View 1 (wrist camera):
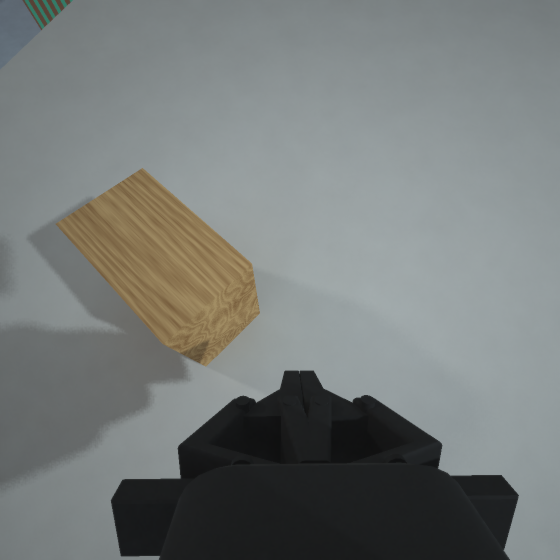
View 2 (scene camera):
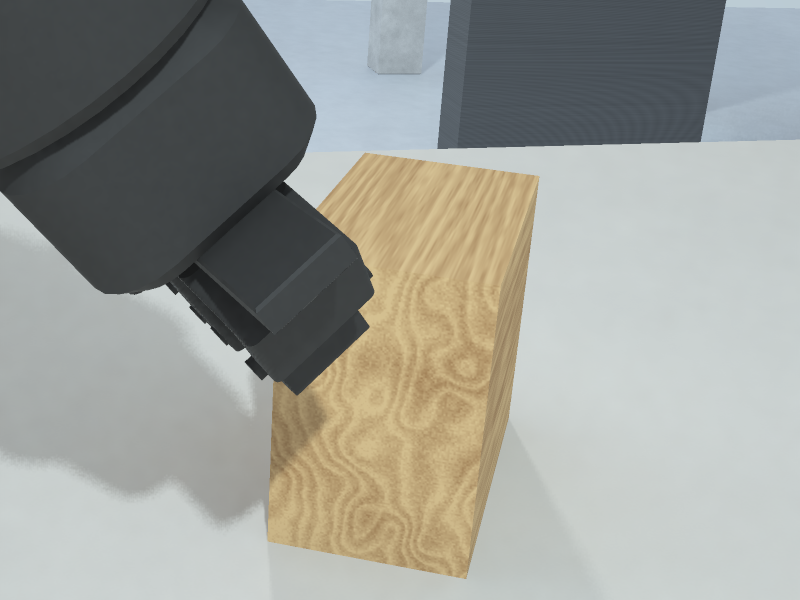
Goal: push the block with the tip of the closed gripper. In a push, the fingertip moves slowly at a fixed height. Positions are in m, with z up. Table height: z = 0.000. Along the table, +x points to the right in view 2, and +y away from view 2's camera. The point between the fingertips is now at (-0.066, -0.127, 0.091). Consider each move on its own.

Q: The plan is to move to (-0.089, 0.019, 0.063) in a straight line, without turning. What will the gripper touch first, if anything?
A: The block

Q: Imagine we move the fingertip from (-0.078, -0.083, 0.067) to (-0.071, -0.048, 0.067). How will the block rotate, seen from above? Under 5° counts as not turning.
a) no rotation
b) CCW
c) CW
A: c

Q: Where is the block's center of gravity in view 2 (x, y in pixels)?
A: (411, 348)

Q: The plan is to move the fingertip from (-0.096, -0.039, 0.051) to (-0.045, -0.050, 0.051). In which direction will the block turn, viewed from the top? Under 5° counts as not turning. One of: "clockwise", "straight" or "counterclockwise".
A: counterclockwise

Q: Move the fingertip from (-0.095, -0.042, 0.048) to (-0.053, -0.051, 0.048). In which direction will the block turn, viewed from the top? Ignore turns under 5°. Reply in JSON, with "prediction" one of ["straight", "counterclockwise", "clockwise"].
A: {"prediction": "counterclockwise"}

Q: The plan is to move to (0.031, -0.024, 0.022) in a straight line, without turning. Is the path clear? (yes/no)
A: no

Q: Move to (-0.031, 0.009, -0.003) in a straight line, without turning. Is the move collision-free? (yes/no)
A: no
